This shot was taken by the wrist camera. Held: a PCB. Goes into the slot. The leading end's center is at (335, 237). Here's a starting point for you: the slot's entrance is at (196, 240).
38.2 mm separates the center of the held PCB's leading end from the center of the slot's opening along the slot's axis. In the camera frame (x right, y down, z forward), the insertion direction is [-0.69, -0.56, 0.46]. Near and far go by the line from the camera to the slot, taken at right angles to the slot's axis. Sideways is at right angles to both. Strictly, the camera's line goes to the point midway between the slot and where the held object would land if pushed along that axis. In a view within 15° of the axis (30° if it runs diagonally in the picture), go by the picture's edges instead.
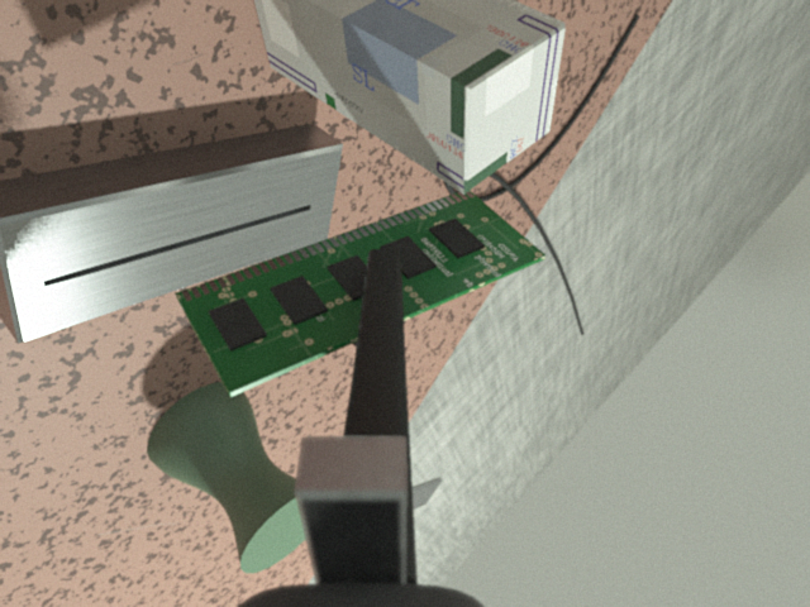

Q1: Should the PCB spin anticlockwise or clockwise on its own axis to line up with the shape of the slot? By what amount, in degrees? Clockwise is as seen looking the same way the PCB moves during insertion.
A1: 11.7 degrees clockwise
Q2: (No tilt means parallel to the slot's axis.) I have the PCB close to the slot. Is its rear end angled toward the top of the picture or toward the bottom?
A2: Bottom
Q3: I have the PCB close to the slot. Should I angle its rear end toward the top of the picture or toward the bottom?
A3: Top
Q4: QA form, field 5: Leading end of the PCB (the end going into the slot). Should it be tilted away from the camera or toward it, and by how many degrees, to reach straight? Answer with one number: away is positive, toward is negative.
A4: -7.8°
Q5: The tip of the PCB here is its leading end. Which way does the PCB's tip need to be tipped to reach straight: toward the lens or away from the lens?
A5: Toward the lens, by 7.8°.
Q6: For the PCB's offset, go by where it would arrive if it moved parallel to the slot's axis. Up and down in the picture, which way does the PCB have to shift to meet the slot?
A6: Down
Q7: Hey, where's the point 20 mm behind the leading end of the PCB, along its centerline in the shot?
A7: (378, 286)
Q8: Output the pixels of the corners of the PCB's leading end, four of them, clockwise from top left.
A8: (182, 289), (462, 190), (461, 195), (183, 294)
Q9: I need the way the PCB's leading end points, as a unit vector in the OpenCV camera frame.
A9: [-0.54, -0.61, 0.58]
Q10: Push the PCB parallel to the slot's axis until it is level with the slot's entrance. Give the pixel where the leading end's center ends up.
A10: (245, 165)
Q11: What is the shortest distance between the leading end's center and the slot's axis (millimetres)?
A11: 25
